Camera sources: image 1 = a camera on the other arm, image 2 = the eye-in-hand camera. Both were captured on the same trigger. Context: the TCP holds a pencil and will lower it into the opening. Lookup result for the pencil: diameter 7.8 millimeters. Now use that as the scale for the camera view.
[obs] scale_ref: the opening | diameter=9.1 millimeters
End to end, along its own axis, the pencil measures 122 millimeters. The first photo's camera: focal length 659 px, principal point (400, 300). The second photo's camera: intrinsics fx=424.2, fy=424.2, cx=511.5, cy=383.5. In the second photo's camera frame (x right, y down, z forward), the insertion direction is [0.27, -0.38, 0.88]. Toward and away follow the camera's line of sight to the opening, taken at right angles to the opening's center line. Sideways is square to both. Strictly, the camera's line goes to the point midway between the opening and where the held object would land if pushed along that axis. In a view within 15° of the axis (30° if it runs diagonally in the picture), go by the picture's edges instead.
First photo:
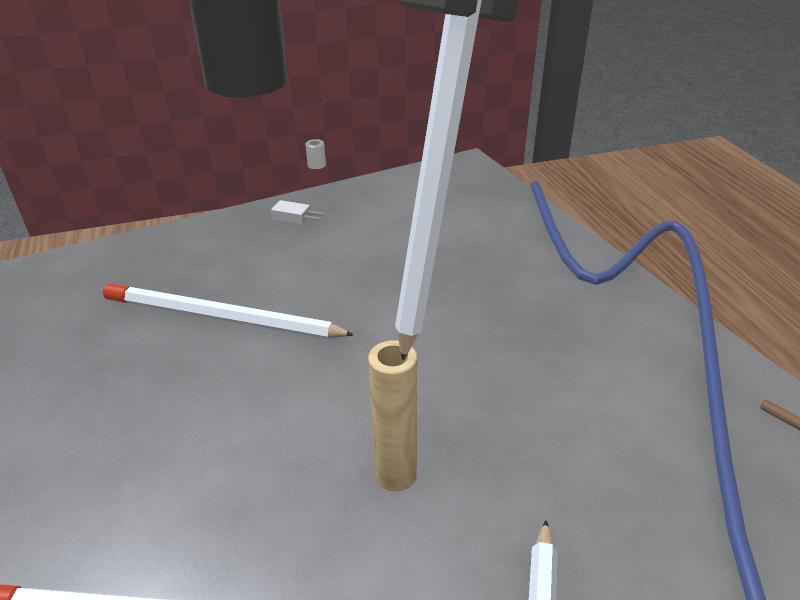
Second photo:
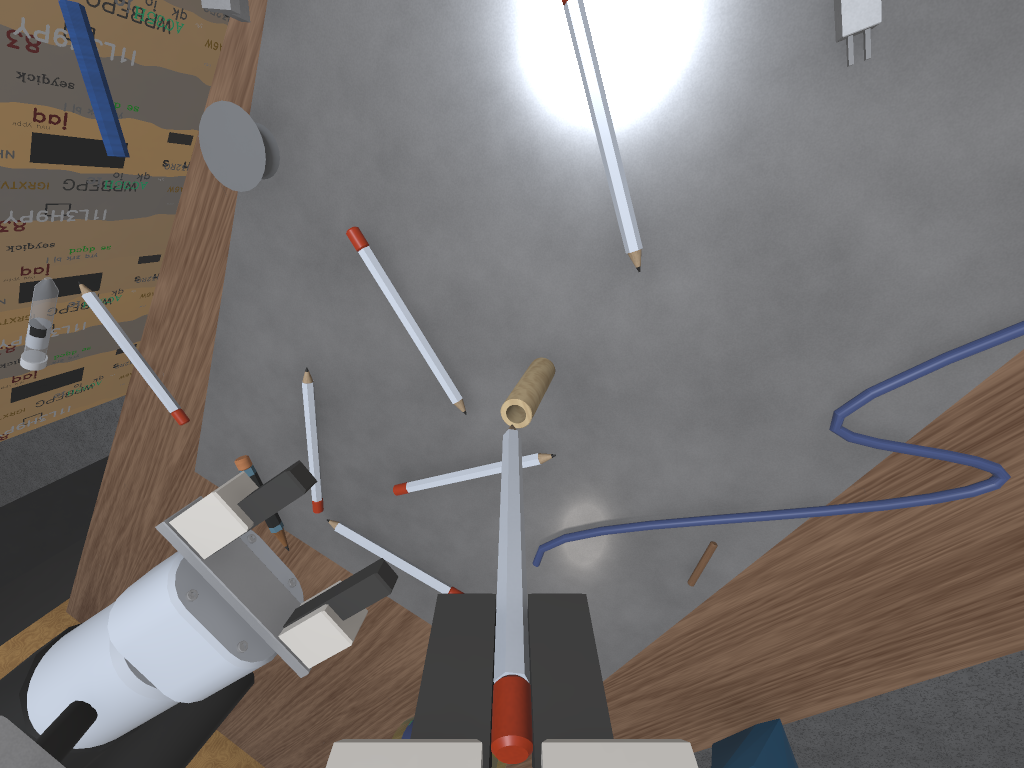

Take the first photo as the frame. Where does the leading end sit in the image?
(403, 359)

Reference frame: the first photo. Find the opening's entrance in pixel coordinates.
(392, 355)

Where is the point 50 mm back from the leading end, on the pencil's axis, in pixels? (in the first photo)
(431, 192)

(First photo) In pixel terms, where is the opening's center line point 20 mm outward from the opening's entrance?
(391, 302)

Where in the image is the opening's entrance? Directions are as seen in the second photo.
(516, 414)

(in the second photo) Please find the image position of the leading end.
(512, 425)

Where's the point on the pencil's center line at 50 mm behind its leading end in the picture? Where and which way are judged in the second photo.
(512, 497)

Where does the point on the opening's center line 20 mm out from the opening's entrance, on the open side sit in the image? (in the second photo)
(502, 436)

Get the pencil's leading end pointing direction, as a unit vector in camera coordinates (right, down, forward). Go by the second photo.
[0.00, -0.39, 0.92]

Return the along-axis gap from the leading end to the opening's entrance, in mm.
1.9 mm

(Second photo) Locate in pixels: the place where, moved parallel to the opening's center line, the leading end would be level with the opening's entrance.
(513, 423)

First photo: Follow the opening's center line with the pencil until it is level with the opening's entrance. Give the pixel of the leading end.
(403, 364)

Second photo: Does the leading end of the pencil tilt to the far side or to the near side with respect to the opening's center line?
far side

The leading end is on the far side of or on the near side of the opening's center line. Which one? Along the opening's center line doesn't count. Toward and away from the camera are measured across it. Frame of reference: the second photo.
far side

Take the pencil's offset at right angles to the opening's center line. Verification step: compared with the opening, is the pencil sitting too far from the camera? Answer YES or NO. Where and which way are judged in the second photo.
YES

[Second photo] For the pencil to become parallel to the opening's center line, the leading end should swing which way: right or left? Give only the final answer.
right
